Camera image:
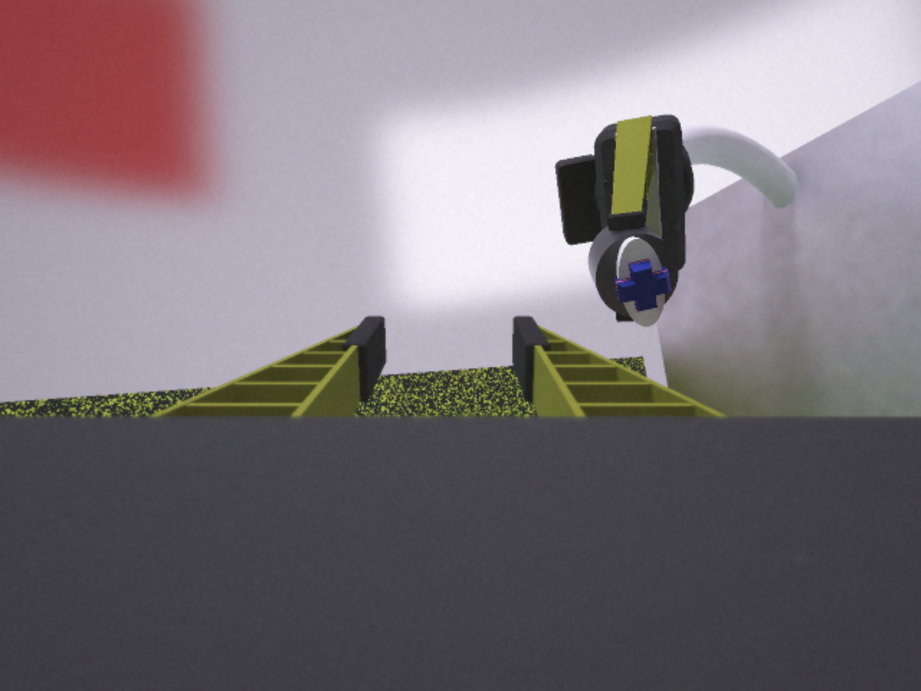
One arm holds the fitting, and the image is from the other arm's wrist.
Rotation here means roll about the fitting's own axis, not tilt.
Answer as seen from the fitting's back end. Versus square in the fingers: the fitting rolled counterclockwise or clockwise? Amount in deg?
Clockwise, 5 degrees
